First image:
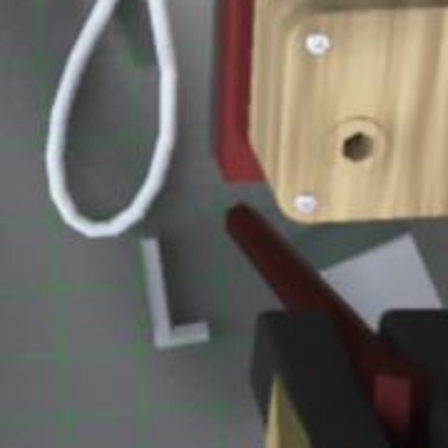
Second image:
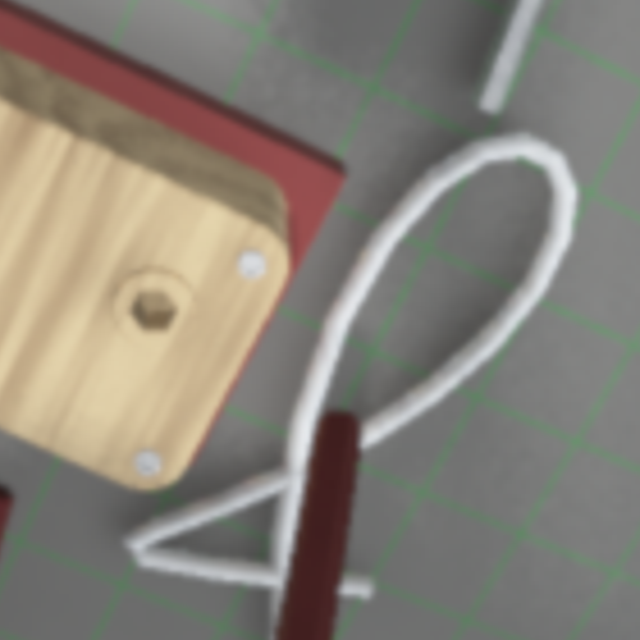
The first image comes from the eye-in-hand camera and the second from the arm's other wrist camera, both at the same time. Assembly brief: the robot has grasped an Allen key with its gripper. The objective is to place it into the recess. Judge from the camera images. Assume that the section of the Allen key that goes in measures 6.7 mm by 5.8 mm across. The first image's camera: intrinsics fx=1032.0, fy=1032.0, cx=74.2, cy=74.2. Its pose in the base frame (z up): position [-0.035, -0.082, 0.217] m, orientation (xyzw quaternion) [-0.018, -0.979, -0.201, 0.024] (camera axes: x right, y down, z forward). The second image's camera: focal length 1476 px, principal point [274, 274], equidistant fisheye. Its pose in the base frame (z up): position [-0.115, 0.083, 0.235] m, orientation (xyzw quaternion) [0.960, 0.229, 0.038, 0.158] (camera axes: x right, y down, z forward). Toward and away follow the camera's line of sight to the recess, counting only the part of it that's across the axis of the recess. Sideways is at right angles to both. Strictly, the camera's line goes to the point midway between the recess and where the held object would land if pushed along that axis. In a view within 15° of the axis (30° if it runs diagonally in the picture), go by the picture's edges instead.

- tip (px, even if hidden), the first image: [240, 219]
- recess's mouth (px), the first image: [358, 147]
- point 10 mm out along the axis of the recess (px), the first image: [374, 172]
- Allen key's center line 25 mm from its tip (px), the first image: [274, 258]
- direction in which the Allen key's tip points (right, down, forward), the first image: [-0.05, -0.10, 0.99]
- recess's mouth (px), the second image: [153, 311]
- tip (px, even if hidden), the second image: [339, 425]
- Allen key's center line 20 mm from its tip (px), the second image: [321, 530]
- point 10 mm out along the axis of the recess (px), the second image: [147, 336]
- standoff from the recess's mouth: 18.7 mm
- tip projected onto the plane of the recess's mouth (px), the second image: [334, 370]
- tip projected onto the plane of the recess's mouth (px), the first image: [221, 169]
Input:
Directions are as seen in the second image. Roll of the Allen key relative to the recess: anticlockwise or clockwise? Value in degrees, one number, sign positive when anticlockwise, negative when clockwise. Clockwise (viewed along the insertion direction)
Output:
-3.1
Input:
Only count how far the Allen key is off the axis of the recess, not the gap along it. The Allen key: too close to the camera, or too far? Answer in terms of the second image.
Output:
Too far
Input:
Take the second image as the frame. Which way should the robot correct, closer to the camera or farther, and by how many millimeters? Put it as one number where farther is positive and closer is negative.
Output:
-7.6 mm
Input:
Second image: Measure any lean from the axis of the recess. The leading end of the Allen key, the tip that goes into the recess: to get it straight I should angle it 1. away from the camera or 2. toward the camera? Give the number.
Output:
1
